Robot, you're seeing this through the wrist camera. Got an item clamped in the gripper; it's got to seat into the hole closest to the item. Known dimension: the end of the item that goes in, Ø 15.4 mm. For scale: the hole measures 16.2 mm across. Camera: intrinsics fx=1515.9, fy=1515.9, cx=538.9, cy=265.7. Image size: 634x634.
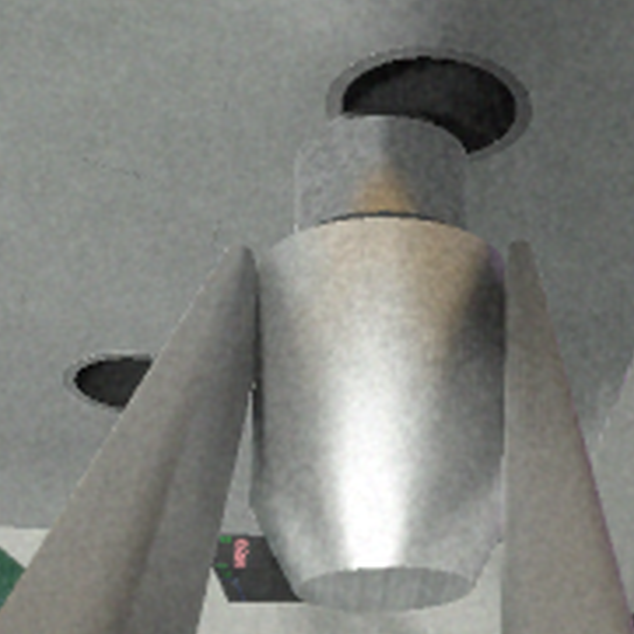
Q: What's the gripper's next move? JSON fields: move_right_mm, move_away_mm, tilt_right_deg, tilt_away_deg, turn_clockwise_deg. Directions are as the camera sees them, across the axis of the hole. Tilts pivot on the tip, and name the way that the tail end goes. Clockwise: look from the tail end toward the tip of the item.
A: {"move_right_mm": 4.2, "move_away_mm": -1.3, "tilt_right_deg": -2, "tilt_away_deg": -3, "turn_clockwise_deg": 0}
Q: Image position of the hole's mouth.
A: (429, 109)
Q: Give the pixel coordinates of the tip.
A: (382, 139)
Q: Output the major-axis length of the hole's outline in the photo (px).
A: 175 px
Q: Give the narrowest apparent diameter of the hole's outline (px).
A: 101 px
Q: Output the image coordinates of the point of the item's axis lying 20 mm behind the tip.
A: (383, 338)
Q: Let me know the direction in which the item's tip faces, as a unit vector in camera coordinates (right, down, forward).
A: [-0.05, -0.90, 0.44]
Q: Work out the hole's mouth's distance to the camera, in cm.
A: 14.1 cm
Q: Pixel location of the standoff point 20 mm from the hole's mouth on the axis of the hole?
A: (424, 301)
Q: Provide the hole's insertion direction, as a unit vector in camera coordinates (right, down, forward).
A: [-0.01, -0.87, 0.49]
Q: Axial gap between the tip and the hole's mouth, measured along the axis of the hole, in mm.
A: 2.6 mm
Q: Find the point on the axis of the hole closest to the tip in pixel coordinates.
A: (428, 132)
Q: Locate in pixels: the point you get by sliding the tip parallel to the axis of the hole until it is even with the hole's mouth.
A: (383, 116)
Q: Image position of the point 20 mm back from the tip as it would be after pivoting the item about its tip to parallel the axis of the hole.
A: (373, 333)
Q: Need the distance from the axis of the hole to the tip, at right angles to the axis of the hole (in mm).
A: 4.4 mm
